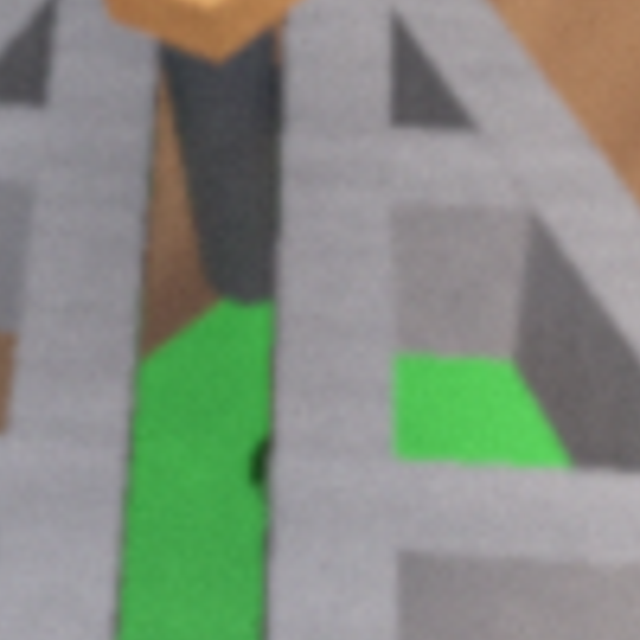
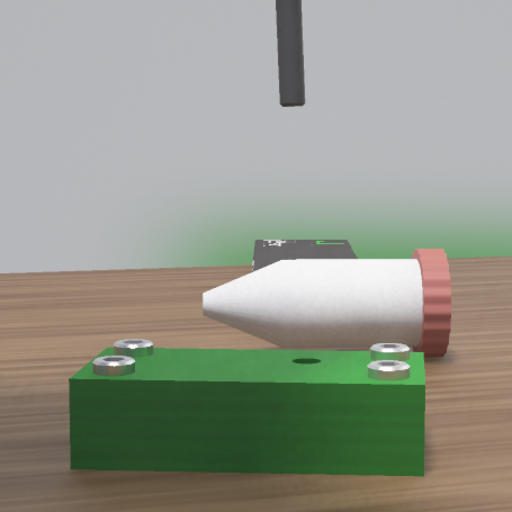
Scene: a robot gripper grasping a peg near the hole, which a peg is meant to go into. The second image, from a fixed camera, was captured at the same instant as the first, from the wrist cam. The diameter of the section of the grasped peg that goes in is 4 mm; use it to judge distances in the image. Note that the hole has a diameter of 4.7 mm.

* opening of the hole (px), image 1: [294, 470]
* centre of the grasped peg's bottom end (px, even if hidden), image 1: [250, 260]
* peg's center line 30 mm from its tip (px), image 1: [212, 13]
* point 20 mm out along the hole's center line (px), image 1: [309, 378]
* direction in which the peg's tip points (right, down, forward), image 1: [0.07, 0.40, 0.92]
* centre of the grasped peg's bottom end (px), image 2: [292, 106]
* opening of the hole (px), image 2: [306, 361]
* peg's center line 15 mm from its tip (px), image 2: [288, 9]
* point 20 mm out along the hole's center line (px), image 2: [307, 235]
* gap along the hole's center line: 40 mm
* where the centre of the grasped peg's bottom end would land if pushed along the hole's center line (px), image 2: [291, 358]
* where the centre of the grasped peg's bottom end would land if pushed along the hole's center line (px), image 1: [230, 468]
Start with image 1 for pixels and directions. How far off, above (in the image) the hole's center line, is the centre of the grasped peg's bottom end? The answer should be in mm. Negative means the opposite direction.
0
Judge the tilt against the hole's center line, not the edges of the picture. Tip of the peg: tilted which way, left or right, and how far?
4° to the right
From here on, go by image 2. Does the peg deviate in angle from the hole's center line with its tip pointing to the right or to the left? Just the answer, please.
right
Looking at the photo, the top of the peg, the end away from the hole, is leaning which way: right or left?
left
